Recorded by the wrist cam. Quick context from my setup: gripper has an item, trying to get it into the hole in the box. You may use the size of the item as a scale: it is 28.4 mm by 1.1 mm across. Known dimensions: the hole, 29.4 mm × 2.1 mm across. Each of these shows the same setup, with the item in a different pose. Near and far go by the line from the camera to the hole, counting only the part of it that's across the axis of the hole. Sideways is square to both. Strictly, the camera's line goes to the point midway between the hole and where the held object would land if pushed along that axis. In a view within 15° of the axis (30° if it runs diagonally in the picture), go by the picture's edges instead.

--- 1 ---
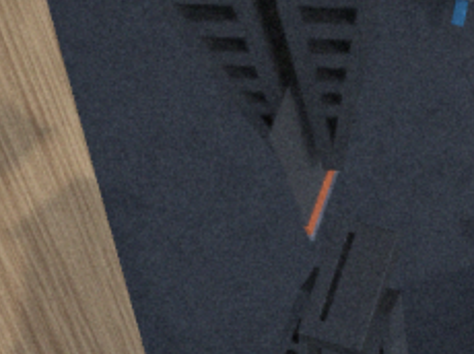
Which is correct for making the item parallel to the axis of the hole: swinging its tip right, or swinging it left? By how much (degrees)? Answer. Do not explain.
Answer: 1° right
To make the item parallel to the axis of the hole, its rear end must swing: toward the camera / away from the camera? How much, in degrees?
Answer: 1° away
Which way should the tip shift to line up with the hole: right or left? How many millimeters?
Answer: 6 mm left
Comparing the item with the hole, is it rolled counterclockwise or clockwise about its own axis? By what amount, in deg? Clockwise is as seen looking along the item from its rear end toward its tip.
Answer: 0°
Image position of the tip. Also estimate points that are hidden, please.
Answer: (328, 194)
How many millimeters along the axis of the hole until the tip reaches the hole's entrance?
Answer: 22 mm

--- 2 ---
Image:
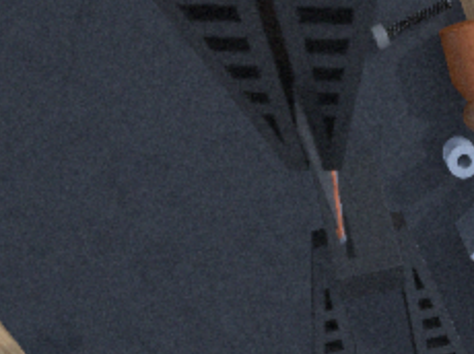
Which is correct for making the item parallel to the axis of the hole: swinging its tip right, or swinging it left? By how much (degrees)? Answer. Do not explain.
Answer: 3° left
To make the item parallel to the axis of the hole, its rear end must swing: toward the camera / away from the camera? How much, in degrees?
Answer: 5° away
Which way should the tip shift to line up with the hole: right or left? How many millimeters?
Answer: 0 mm
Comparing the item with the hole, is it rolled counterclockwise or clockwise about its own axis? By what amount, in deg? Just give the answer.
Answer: 6° clockwise
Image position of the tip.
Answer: (337, 196)
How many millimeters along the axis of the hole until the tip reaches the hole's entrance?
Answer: 14 mm

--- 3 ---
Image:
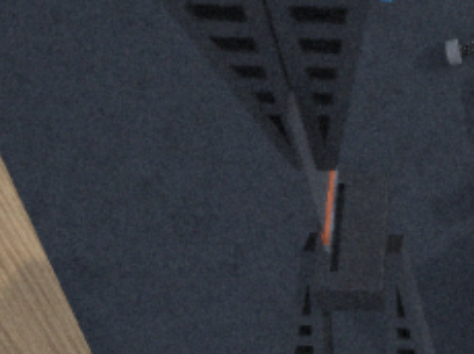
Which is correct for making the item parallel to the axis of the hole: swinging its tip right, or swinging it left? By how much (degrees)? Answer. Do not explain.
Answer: 0°
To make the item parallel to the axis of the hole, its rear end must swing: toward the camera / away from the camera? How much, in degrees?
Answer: 0°
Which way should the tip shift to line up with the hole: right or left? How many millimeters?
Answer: 0 mm
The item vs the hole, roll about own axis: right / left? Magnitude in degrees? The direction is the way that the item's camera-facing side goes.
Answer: 0°
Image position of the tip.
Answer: (332, 205)
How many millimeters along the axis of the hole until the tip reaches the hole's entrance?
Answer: 11 mm
